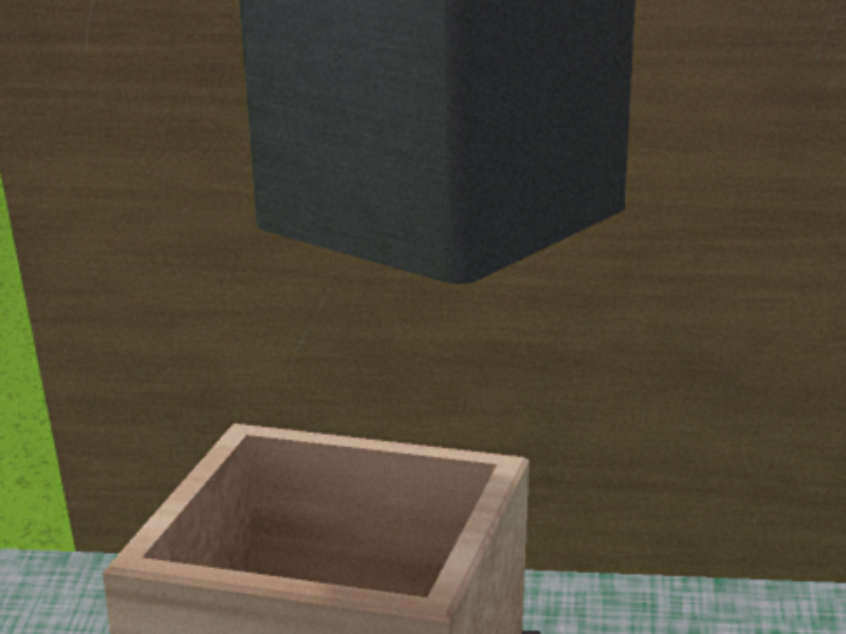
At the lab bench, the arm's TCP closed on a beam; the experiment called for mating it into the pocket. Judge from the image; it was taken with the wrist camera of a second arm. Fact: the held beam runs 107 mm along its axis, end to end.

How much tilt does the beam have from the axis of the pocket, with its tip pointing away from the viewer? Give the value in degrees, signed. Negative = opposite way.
1
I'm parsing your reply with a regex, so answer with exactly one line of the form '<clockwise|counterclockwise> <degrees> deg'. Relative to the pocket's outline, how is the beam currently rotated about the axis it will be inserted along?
clockwise 25 deg
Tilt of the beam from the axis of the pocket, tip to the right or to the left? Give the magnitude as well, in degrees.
Right, 1 degree
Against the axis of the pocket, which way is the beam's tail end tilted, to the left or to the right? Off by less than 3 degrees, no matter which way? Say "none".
none
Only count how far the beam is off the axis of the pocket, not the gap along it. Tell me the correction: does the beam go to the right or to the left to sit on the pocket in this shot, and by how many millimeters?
To the left, 9 millimeters
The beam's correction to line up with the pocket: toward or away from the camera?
Toward
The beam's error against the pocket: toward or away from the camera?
Away
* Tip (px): [441, 216]
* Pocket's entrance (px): [328, 508]
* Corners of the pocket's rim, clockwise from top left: [246, 434], [497, 464], [427, 597], [141, 557]
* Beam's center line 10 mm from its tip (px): [439, 76]
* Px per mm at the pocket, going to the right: 12.9
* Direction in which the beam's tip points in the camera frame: [0.02, 0.84, 0.54]
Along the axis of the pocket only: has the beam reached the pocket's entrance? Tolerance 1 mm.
No
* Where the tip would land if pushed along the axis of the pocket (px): [440, 481]
